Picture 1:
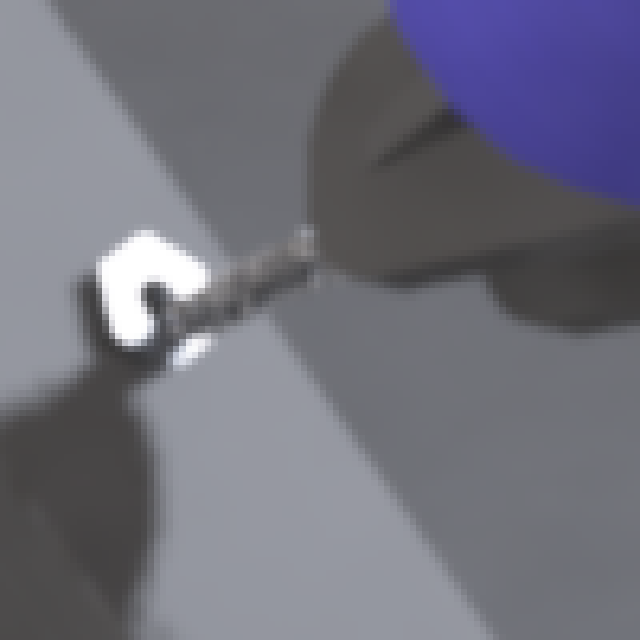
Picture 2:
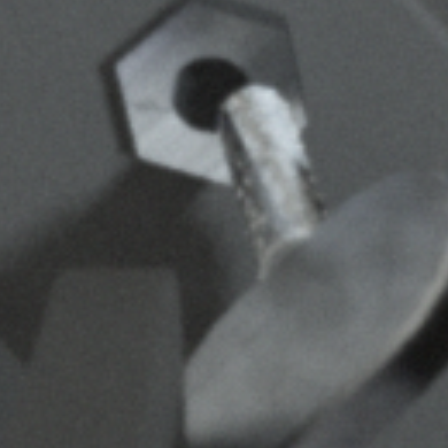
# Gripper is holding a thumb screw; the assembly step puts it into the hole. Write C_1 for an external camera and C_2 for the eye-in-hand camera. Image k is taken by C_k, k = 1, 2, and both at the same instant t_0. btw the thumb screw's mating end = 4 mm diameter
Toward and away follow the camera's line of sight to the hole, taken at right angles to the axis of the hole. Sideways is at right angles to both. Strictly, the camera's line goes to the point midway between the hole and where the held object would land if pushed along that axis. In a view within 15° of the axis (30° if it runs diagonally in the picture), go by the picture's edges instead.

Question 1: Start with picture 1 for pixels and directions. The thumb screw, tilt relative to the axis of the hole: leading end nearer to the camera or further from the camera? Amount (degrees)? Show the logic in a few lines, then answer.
Leading end at (187, 319)
10 mm back along its center line: (281, 273)
If it were straight, that would be at (265, 269)
The difference has a component of 12.6 px further from the camera
At about 9.79 px/mm, that's 12.6 / 9.79 = 1.3 mm
Its back end leans asin(1.3 / 10) = 7° that way, so its leading end points nearer to the camera
Final answer: 7° nearer

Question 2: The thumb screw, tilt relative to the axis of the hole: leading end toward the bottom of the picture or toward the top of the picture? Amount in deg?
5° up

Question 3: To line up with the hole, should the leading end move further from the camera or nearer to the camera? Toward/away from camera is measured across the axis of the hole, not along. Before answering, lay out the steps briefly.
Picture 1: leading end at (187, 319), hole at (159, 301)
Picture 2: leading end at (253, 120), hole at (211, 95)
Let g be the gap along the axis, d the offset away from picture 1's camera, and s the offset downward in picture 1
s ≈ 2.3 mm
In picture 1 it looks 1.0 mm out along the axis: 0.68 g + 0.73 d = 1.0
In picture 2 it looks 1.0 mm out along the axis: 0.41 g - 0.66 d + 0.63 s = 1.0
Solving: g = 0.4 mm, d = 1.0 mm
Final answer: Nearer
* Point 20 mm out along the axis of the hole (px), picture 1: (316, 196)
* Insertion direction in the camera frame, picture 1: [-0.55, 0.29, 0.78]
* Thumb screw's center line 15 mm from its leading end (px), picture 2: (297, 258)
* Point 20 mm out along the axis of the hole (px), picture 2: (189, 290)
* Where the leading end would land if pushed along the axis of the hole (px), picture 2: (253, 116)
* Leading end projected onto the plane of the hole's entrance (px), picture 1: (184, 322)

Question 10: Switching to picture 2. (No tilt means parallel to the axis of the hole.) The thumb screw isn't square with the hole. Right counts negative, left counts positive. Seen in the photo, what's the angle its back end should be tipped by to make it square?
9°

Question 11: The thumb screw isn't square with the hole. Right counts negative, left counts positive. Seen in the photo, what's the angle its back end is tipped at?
-9°

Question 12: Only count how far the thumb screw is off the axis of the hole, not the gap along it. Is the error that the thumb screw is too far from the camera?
Yes

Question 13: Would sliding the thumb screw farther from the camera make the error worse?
Yes
